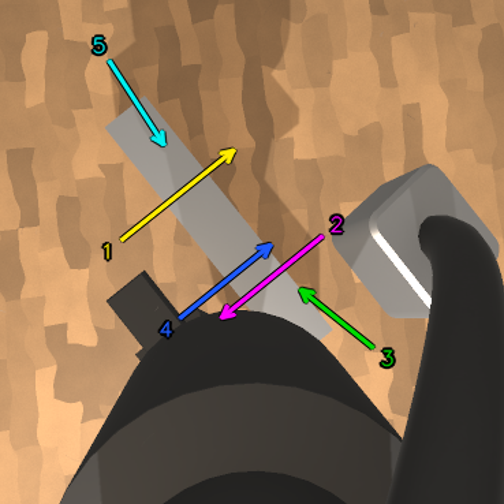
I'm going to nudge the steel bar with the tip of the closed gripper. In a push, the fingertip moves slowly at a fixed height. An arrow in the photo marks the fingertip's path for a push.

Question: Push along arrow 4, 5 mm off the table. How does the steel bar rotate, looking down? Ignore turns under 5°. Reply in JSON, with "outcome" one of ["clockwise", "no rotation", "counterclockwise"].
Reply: {"outcome": "counterclockwise"}
